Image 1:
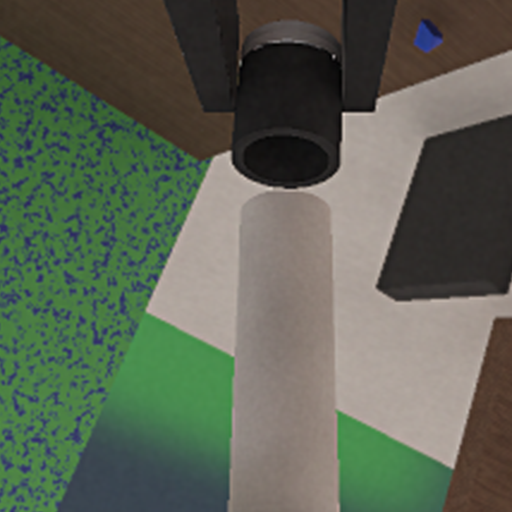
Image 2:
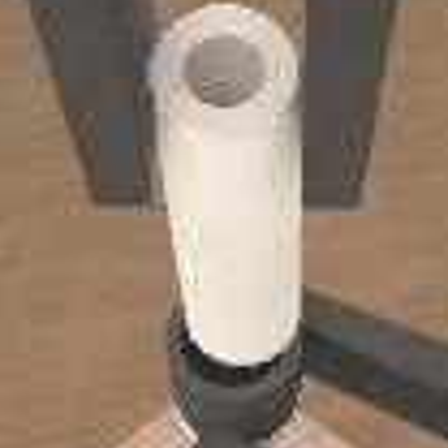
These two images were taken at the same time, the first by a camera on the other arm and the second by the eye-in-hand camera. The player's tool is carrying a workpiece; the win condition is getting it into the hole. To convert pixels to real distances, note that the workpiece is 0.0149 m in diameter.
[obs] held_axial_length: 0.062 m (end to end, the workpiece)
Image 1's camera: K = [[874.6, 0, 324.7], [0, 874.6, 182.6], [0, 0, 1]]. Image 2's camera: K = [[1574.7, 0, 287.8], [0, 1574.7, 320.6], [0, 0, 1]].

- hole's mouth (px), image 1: (285, 160)
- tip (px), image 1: (285, 214)
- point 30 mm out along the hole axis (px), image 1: (275, 321)
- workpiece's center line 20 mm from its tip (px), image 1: (285, 327)
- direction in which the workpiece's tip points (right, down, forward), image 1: [-0.02, -0.84, 0.54]
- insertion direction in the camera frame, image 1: [0.03, -0.85, 0.52]
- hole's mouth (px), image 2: (233, 336)
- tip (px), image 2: (242, 311)
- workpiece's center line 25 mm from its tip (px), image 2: (236, 232)
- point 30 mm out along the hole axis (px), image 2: (226, 237)
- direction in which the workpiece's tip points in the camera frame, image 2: [0.00, 0.37, 0.93]
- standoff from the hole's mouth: 12.1 mm
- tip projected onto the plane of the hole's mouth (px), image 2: (244, 348)
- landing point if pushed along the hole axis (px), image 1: (289, 152)

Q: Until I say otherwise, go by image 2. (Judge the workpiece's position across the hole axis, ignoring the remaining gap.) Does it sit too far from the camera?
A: No.

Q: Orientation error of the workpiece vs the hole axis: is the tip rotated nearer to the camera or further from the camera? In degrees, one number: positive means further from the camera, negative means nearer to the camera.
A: +3

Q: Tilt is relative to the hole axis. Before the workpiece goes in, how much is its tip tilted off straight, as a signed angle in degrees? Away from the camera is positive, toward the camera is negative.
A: +3°

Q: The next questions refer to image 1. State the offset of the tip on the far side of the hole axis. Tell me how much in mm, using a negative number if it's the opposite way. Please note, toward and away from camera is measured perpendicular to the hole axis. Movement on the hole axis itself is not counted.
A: -2.3
